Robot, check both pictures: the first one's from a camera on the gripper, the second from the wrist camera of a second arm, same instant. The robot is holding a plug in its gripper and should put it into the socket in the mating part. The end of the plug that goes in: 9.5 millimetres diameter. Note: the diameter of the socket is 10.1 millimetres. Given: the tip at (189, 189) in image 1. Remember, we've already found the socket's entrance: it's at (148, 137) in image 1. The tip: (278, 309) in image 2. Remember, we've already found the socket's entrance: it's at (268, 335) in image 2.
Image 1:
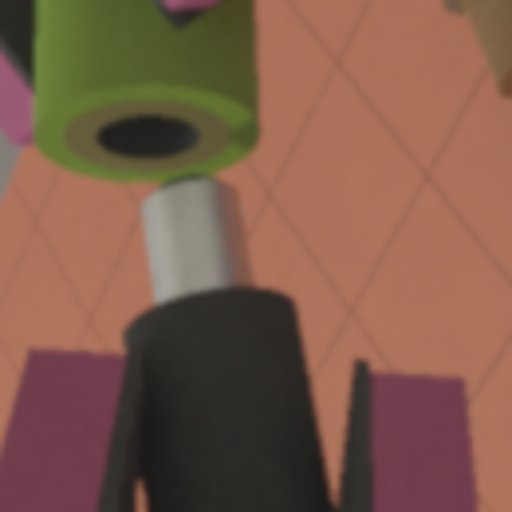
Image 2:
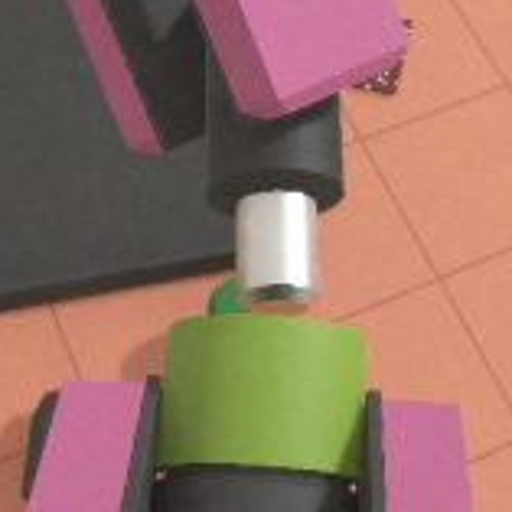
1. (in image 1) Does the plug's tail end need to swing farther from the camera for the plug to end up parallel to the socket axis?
Yes

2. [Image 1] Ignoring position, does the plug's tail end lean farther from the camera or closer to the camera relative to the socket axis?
Closer

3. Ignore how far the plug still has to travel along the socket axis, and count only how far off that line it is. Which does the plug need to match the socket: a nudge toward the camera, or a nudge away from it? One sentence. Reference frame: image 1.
It needs a nudge toward the camera.

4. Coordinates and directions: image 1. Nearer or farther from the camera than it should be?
farther

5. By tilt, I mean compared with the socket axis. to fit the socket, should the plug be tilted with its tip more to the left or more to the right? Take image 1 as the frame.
right

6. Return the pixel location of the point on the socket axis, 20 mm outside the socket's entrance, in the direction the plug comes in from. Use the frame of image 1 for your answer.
(148, 335)

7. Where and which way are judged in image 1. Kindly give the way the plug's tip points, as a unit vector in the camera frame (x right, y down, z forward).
[-0.21, -0.85, 0.49]

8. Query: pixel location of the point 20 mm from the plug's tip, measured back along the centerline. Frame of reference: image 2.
(274, 149)

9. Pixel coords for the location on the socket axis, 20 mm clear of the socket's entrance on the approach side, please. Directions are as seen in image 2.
(281, 163)

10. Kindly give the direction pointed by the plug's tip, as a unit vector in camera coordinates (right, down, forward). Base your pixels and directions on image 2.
[0.06, 0.90, -0.44]

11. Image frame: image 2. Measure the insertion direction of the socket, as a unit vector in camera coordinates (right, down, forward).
[-0.05, 0.93, -0.36]

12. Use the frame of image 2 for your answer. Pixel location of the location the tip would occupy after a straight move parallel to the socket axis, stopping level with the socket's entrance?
(276, 345)

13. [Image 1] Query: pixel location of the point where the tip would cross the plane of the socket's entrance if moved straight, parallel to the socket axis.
(188, 151)

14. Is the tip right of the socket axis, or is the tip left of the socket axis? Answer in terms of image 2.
Right

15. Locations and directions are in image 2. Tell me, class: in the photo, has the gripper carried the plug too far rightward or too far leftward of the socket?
It has carried it too far rightward.
